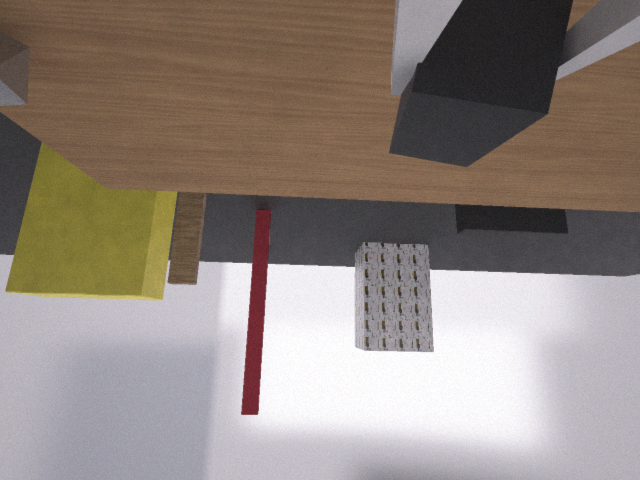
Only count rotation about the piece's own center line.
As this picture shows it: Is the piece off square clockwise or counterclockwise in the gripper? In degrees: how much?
clockwise, 12 degrees

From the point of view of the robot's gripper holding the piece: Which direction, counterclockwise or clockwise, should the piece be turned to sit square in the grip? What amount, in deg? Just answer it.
counterclockwise, 12 degrees

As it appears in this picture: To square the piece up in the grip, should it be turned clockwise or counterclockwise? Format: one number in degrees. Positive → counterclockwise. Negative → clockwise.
+12

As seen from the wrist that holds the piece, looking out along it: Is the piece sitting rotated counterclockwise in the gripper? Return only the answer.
no
